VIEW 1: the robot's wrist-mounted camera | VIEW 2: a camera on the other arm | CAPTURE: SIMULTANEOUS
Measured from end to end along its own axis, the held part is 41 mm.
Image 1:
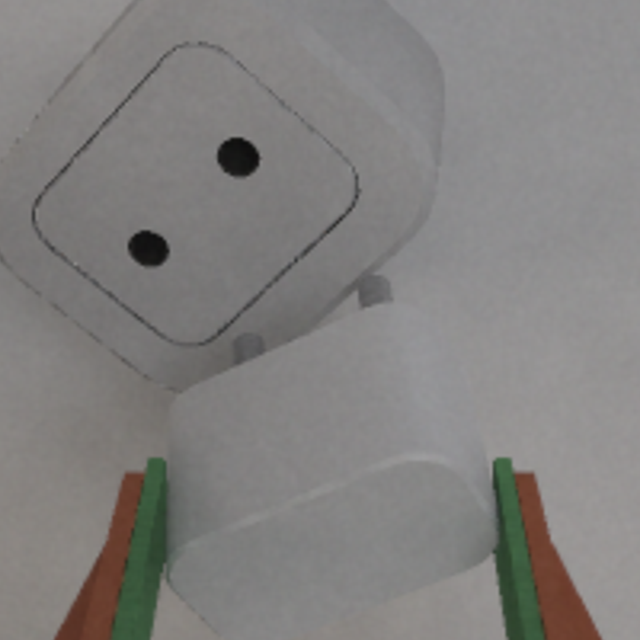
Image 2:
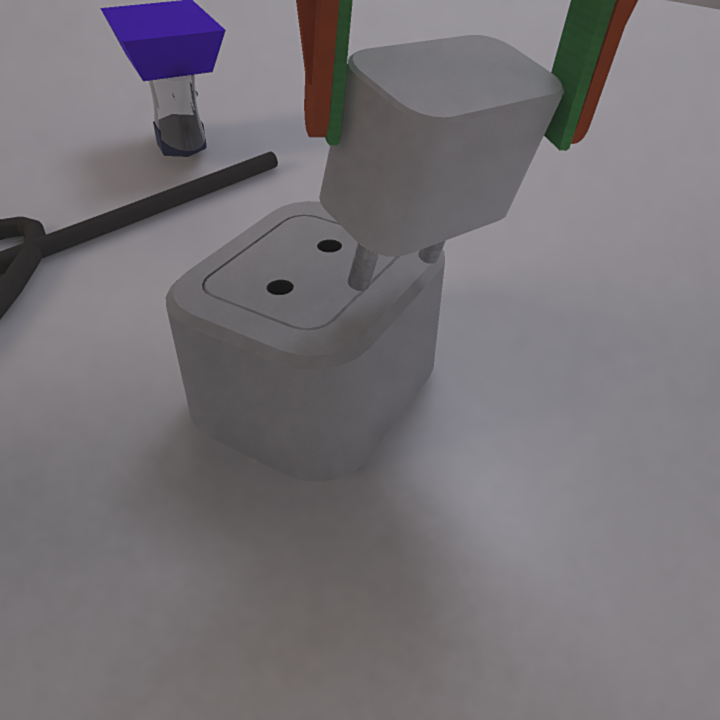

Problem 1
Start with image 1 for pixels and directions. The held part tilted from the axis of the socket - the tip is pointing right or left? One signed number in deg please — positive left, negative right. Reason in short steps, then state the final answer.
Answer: Tip at (310, 314)
30 mm back along its center line: (326, 481)
If it were straight, that would be at (278, 448)
The difference has a component of 58.0 px right
At about 8.7 px/mm, that's 58.0 / 8.7 = 6.7 mm
Its back end leans asin(6.7 / 30) = 13° that way, so its tip points left
Answer: 13
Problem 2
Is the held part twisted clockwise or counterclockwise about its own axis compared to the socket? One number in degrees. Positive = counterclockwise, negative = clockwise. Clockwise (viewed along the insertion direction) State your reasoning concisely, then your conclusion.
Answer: Across its tip, its midline runs from (234, 348) to (387, 278)
Matched to the socket, that would run from (253, 365) to (369, 260)
So it's rolled about 20° clockwise
Answer: -20
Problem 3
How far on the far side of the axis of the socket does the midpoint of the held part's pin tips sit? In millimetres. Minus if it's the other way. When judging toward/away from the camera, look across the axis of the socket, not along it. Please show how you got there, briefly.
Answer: Image 1: tip at (310, 314), socket at (192, 204)
Image 2: tip at (394, 271), socket at (305, 265)
Let g be the gap along the axis, d the offset away from image 1's camera, and s the offset to the right in image 1
s ≈ 19.3 mm
In image 1 it looks 6.8 mm out along the axis: 0.48 g + 0.87 d - 0.1 s = 6.8
In image 2 it looks -1.8 mm out along the axis: 0.84 g - 0.53 d - 0.11 s = -1.8
Solving: g = 5.0 mm, d = 7.3 mm
Answer: 7.3
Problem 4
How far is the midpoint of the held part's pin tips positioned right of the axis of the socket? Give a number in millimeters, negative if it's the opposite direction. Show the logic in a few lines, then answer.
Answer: Tip at (310, 314), socket at (192, 204)
Gap along the axis ≈ 4.9 mm
Pushed straight in, it lands at (314, 295)
Its miss has a component of 144.6 px right
Scale that way ≈ 7.48 px/mm
Offset = 144.6 / 7.48 = 19.3 mm
Answer: 19.3
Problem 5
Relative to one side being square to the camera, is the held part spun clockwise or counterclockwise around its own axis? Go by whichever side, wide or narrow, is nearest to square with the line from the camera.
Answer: counterclockwise
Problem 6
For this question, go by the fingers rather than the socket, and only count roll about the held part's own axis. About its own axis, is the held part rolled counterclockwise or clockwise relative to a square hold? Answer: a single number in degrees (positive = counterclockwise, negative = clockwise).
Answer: 28
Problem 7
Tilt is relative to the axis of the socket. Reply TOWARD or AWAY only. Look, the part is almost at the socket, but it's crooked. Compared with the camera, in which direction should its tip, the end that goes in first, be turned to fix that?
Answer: AWAY
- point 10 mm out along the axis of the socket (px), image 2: (303, 224)
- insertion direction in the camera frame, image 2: [-0.01, 0.76, 0.65]
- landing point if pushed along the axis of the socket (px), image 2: (393, 291)
